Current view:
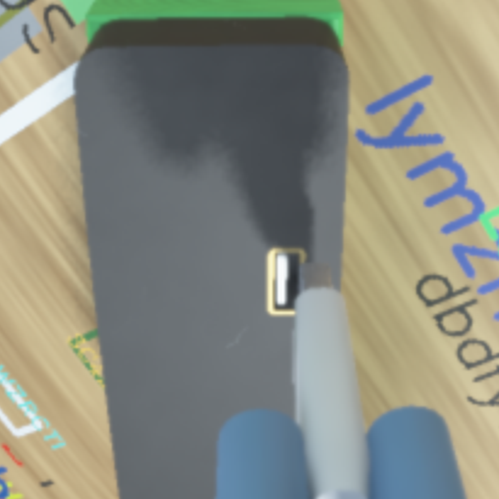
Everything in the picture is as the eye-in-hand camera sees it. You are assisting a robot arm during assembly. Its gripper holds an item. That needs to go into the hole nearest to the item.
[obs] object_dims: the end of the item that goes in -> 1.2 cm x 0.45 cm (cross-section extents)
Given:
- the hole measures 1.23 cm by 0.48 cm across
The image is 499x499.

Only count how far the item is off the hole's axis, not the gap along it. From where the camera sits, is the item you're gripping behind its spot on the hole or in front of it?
In front
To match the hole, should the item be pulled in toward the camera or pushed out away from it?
Pushed out
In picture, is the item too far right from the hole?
Yes
